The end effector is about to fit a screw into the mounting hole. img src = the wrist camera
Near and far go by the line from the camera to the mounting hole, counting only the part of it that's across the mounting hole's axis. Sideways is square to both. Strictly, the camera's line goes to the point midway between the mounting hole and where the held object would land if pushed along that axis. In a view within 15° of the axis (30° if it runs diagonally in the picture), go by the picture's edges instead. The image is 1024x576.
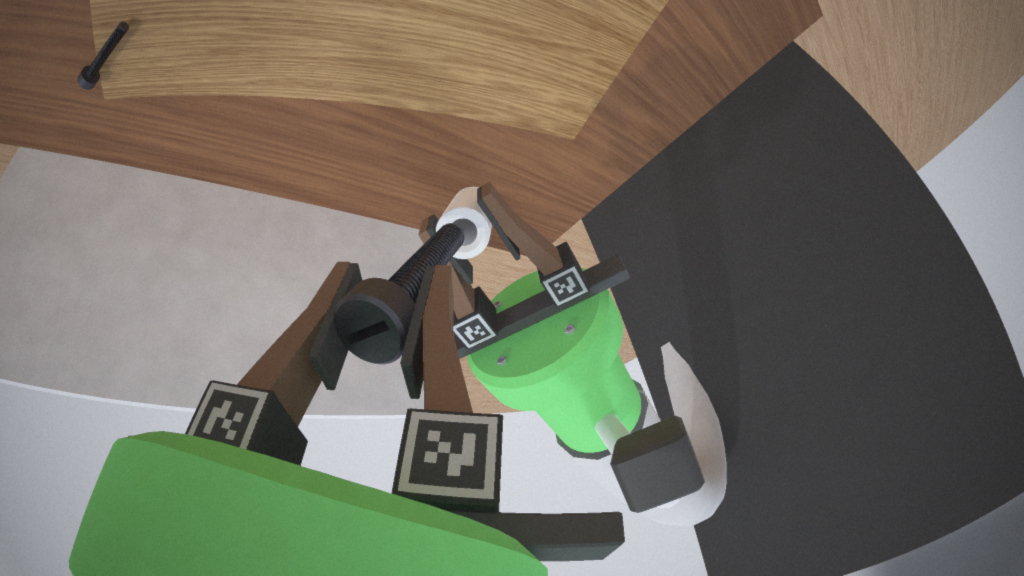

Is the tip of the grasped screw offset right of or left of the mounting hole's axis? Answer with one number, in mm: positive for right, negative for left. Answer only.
-3
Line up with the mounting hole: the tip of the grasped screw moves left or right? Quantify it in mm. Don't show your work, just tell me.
3 mm right
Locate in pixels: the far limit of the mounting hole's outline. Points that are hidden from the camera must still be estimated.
(456,246)
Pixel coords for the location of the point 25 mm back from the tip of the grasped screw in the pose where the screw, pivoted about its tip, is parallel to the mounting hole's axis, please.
(440,260)
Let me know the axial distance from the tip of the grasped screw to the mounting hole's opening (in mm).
12
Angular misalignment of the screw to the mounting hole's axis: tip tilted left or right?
Right
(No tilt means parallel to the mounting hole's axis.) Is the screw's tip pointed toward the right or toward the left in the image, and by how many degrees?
Toward the right, 8°
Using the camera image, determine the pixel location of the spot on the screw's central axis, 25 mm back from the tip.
(427,263)
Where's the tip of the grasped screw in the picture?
(452,235)
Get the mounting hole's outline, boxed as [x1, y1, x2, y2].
[448, 219, 477, 247]
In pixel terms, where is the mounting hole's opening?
(462,233)
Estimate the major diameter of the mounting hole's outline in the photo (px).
29
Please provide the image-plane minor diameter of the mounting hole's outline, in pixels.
28
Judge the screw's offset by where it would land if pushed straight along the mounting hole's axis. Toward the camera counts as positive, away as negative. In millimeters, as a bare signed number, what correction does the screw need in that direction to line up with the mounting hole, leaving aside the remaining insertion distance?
-2
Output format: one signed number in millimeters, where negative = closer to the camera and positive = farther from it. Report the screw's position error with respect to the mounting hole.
-2
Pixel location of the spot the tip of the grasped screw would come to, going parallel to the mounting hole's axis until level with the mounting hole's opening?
(456,226)
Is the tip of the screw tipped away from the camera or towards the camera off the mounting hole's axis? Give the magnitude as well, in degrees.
6 degrees towards
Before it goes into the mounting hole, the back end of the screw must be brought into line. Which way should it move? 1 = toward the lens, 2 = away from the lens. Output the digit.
1
